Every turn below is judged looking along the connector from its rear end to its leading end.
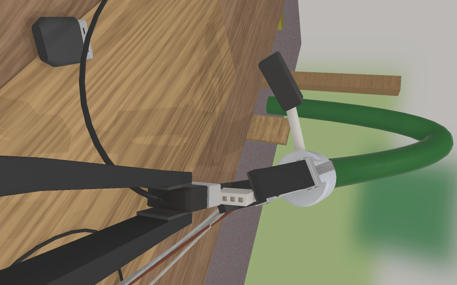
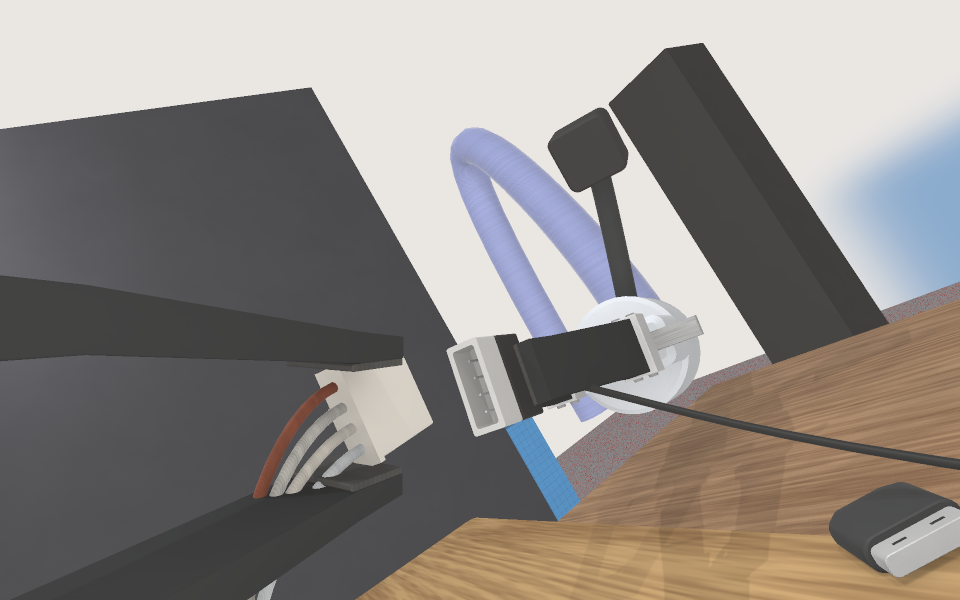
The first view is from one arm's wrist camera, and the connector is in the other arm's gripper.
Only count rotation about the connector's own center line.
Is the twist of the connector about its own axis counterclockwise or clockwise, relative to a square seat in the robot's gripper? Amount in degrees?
23° counterclockwise
